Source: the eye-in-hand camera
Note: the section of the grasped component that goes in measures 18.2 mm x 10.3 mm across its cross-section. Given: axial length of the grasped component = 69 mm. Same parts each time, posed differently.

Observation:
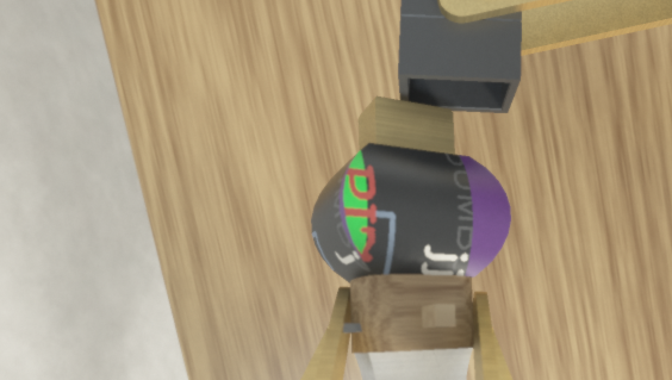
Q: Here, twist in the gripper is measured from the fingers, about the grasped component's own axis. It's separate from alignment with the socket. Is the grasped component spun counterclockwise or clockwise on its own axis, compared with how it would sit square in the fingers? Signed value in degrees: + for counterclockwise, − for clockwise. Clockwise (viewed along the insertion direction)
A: -26
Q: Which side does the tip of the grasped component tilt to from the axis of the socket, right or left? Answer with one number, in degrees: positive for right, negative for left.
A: -4
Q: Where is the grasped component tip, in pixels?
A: (405,111)
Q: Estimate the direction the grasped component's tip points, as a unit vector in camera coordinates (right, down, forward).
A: [-0.04, -0.99, 0.11]

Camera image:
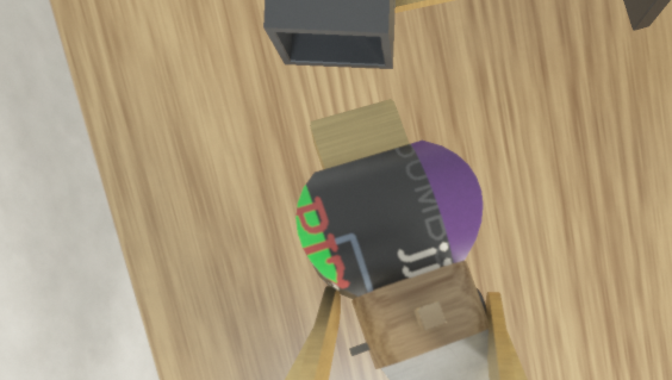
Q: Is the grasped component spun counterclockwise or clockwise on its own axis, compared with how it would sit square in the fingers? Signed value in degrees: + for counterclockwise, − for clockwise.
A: -7
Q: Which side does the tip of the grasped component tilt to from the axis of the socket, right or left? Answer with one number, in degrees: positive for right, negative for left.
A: -21
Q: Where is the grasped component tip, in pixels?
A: (351,119)
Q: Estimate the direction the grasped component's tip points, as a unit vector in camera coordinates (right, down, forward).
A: [-0.34, -0.94, 0.06]

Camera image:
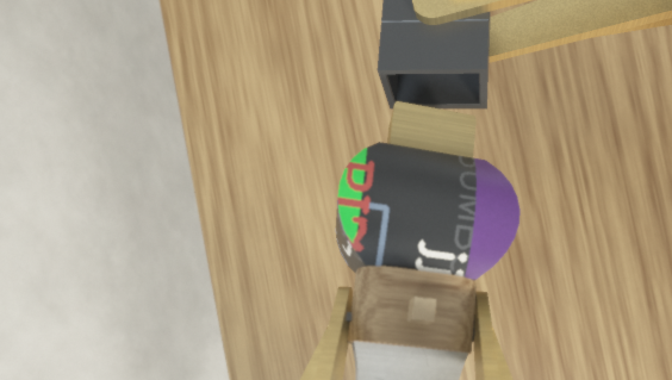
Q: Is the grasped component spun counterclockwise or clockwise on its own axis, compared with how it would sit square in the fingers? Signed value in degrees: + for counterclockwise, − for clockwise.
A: -10
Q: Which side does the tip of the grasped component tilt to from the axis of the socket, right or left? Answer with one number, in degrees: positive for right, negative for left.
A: +2
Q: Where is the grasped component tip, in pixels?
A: (431,118)
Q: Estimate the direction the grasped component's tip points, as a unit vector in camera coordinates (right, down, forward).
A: [0.09, -0.98, 0.20]

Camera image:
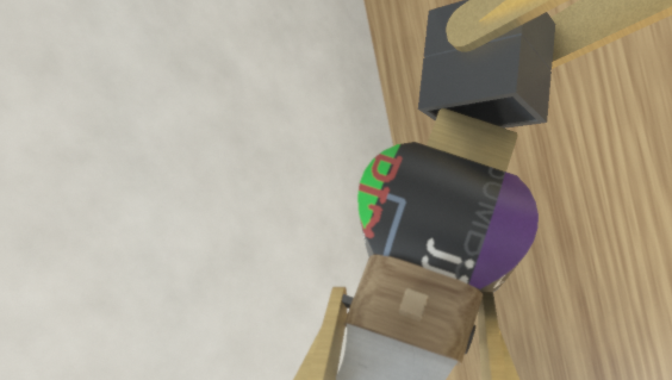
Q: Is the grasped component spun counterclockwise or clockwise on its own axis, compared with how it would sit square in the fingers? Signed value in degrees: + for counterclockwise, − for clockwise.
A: -2
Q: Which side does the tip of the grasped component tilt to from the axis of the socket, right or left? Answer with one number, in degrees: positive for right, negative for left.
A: +12
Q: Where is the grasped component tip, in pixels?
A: (476,131)
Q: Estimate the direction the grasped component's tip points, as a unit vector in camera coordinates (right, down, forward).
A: [0.31, -0.92, 0.25]

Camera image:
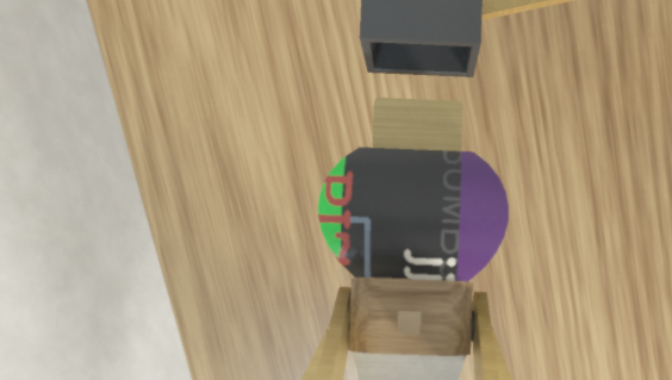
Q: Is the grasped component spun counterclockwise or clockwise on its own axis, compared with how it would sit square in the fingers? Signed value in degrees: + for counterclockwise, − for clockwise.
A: 0
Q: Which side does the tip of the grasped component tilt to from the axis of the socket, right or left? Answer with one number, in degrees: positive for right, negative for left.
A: 0
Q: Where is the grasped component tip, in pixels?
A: (418,107)
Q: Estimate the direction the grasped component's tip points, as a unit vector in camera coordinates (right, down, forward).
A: [0.03, -1.00, 0.04]
